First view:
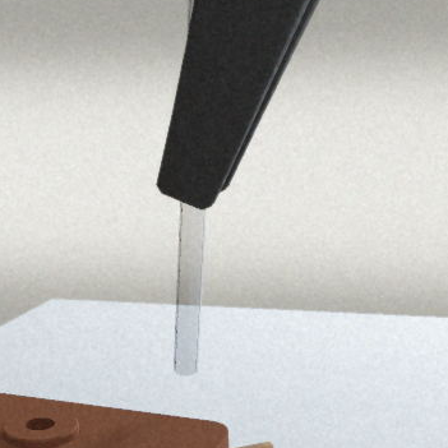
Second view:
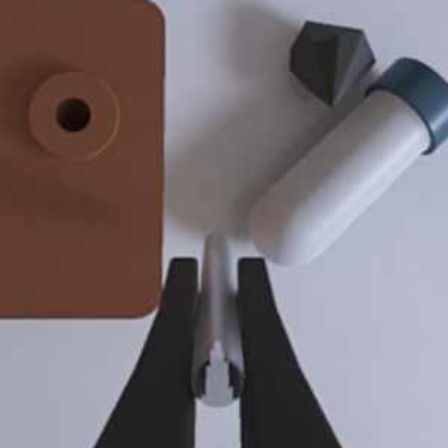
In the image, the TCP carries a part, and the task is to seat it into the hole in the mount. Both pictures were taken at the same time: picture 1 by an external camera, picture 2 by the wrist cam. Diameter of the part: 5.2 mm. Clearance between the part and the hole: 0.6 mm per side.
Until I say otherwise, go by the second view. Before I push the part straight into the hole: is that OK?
Not yet. Swing the part's back end 7° right and 7° up in the image, pivoting on its tip. Shift the part 25.4 mm left and 23.3 mm up in the image. Then guide it straight in.
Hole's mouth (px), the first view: (39, 424)
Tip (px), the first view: (185, 369)
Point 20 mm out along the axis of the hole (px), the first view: (32, 336)
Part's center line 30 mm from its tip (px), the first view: (191, 244)
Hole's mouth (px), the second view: (73, 115)
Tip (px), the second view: (217, 246)
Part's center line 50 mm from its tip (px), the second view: (217, 309)
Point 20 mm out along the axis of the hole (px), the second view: (70, 104)
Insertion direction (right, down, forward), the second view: [-0.11, 0.03, 0.99]
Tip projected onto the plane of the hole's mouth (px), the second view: (214, 244)
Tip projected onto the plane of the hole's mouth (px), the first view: (186, 390)
